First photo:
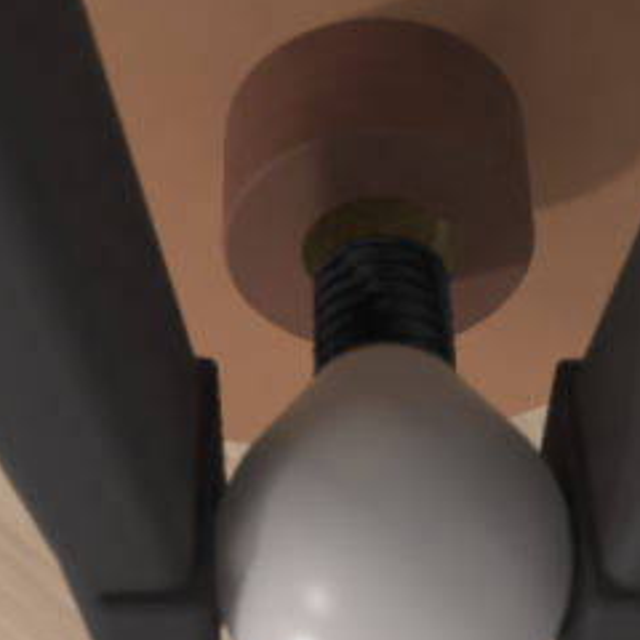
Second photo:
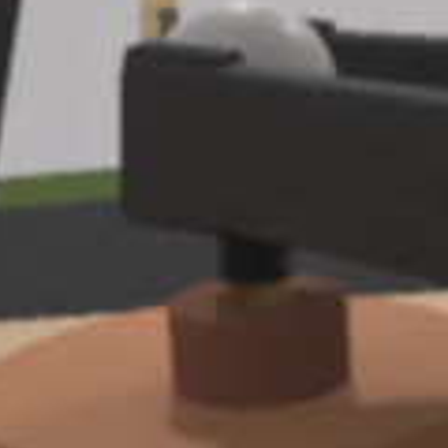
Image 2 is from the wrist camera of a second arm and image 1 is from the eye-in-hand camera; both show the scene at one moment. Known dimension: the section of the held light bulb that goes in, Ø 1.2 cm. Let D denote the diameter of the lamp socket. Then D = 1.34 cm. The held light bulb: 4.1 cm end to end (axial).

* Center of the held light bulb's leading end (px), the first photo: [381, 280]
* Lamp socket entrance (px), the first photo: [379, 253]
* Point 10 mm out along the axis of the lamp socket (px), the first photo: [382, 345]
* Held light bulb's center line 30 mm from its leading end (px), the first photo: [393, 584]
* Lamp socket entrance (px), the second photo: [257, 296]
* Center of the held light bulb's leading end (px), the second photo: [256, 277]
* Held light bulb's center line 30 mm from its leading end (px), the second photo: [242, 78]
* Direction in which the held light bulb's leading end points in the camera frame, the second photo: [0.04, 0.98, 0.21]
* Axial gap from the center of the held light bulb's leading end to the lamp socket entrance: 3 mm
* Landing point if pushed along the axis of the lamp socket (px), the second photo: [257, 296]
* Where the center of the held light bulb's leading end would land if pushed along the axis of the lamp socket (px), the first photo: [380, 253]
